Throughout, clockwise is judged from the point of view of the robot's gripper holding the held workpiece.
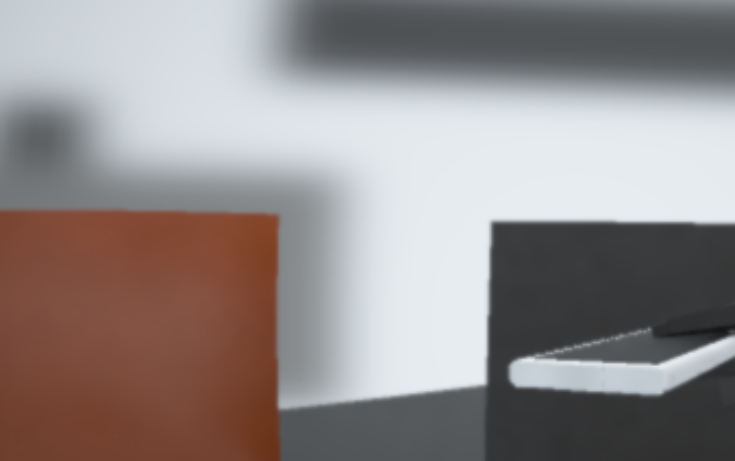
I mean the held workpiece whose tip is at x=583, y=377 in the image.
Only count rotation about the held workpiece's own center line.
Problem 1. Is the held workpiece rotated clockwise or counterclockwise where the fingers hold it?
counterclockwise
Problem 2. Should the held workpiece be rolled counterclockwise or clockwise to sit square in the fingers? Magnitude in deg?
clockwise, 15°
